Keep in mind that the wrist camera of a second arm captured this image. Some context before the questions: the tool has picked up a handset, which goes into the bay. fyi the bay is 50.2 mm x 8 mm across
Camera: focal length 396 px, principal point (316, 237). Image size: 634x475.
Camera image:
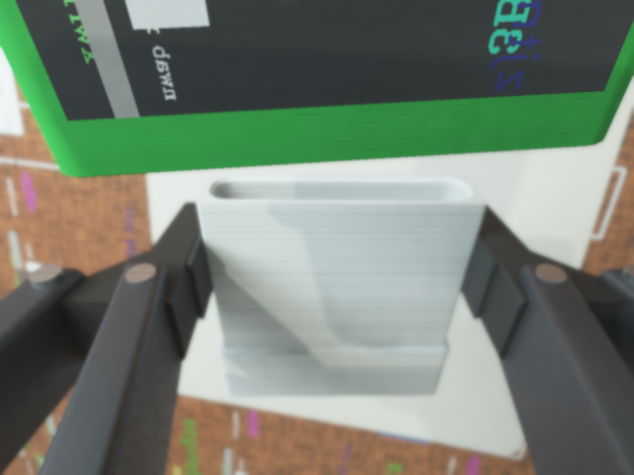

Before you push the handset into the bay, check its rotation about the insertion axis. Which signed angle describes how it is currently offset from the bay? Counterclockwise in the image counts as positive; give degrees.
+3°
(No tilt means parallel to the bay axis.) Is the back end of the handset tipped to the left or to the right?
left
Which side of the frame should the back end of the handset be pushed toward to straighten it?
Right
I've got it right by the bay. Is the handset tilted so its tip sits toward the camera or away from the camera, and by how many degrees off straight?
Tip away from the camera, 3°
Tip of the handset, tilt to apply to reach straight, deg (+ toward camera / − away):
3°
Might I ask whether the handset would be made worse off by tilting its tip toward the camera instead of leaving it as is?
No
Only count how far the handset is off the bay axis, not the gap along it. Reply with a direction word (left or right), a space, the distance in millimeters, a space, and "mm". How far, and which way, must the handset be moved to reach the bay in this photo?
right 1 mm
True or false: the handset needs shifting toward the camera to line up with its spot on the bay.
False
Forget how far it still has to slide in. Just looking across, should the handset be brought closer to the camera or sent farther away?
farther away
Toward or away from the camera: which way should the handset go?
Away from the camera
